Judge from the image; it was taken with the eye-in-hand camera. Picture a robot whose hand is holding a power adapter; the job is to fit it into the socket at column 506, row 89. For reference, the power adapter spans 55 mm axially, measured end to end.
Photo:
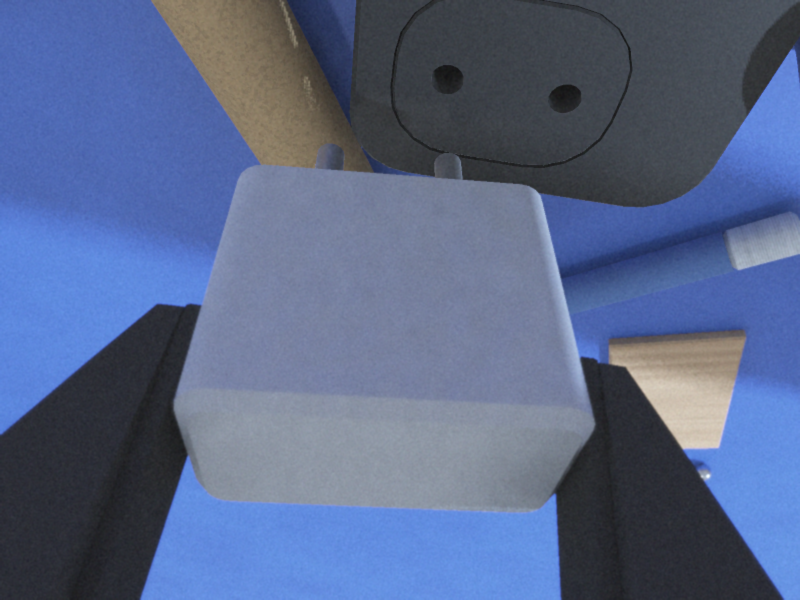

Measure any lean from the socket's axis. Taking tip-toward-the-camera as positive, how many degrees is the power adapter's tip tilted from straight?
-5 degrees
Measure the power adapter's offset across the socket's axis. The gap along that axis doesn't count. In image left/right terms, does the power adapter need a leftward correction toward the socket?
No
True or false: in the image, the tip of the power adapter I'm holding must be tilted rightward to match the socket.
True
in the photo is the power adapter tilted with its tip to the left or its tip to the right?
left
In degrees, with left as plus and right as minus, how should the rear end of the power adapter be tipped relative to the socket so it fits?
+6°
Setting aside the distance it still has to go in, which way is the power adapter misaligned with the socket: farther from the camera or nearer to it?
Farther
